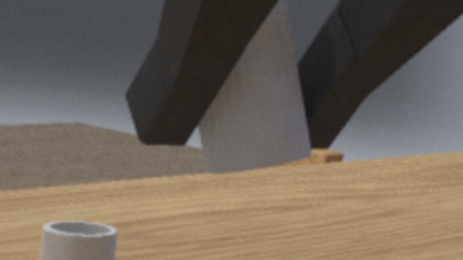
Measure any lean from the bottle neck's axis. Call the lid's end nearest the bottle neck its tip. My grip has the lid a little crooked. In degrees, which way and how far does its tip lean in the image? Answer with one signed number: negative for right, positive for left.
-15°
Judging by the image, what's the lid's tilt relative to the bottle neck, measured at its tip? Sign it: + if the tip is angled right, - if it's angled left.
15°
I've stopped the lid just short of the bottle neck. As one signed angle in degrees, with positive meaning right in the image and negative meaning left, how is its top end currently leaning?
-15°
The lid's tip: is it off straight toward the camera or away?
Toward, by 3°.
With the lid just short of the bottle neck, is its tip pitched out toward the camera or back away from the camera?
Out toward the camera
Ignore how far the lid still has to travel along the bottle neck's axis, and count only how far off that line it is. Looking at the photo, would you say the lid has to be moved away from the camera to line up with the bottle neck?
No
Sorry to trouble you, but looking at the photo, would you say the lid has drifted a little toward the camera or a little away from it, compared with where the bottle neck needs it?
away
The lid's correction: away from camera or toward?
Toward the camera.
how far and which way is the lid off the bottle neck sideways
30.1 mm right
